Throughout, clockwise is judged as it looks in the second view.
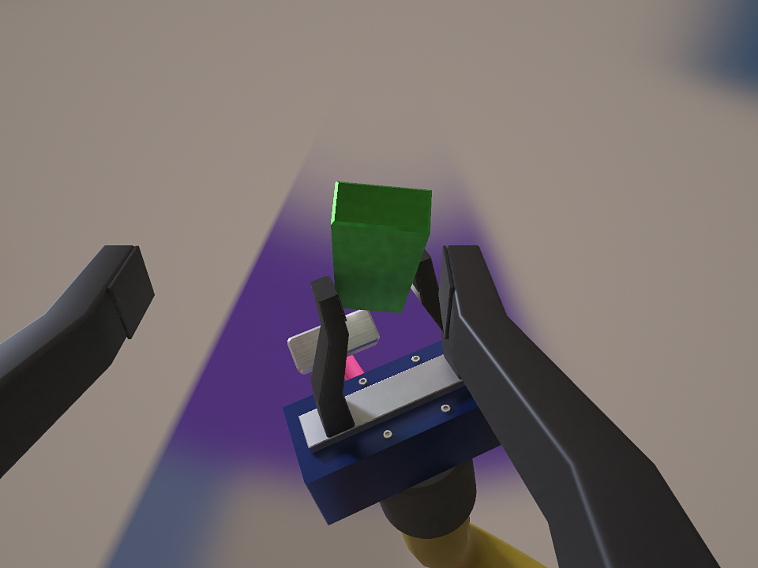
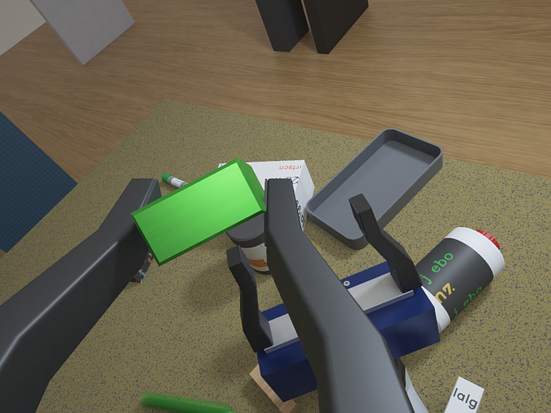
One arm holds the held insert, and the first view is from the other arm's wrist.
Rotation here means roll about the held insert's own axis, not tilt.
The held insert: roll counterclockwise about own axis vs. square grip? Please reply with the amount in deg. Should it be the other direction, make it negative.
27
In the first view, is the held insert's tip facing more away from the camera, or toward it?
toward
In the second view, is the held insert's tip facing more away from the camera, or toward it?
away
